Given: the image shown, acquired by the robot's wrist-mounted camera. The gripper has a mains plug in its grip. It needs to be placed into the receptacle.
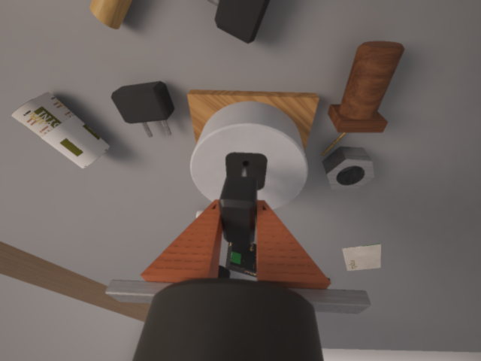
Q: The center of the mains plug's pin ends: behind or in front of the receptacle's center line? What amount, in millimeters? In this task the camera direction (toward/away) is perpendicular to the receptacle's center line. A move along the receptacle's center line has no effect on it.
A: 0 mm
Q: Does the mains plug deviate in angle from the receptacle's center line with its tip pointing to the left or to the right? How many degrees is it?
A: Right, 3°
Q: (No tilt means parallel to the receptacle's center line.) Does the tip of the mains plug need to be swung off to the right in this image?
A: No.
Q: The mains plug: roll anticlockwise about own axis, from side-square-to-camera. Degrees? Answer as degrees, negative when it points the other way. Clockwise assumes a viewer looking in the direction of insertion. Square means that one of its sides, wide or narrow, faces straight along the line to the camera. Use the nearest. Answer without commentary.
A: 8
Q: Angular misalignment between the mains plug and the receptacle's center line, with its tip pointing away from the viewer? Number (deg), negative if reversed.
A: 2
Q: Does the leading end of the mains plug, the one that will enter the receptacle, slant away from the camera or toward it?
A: away
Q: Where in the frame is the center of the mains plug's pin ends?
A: (245, 179)
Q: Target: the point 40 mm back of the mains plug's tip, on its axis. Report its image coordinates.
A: (238, 222)
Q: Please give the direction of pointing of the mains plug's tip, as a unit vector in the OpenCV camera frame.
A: [0.13, -0.65, 0.75]
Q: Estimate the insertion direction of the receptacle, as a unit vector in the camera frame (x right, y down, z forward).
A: [0.08, -0.69, 0.72]
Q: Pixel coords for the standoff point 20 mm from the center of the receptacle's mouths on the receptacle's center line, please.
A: (244, 191)
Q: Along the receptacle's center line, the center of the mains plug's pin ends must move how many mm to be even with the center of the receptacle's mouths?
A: 8 mm
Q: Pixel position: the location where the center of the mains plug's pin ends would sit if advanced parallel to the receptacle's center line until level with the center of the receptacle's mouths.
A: (246, 172)
